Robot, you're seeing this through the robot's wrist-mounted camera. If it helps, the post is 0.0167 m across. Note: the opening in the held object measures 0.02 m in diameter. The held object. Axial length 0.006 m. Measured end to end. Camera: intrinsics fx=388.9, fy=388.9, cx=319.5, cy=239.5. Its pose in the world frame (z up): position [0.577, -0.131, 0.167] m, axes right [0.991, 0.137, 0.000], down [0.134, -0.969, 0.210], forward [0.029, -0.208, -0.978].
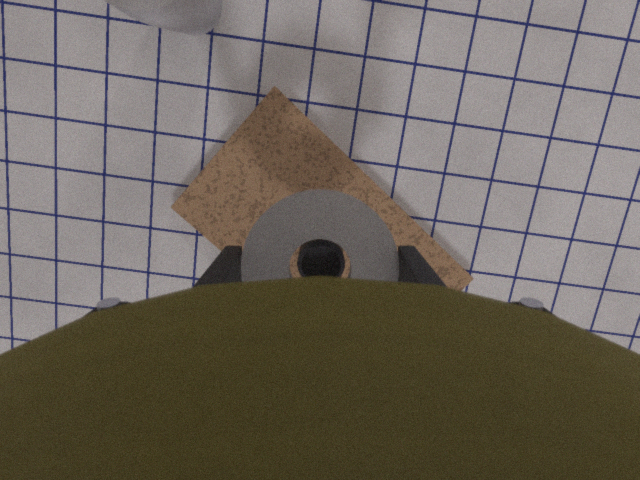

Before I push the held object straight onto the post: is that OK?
No. Move the held object 1 mm further from the camera. Then slide it straight on.
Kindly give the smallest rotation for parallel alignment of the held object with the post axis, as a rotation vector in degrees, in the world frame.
[0, 0, 0]
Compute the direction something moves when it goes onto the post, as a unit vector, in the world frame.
[0.00, 0.00, -1.00]
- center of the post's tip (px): (321, 264)
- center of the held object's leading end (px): (319, 265)
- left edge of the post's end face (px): (301, 264)
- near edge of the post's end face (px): (321, 245)
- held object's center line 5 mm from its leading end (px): (319, 269)
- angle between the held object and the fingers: 7.8°
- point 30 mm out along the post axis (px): (321, 295)
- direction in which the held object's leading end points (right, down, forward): [0.00, -0.21, 0.98]
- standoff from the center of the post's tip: 4 mm
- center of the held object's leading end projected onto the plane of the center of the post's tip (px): (319, 261)
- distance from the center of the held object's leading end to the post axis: 1 mm
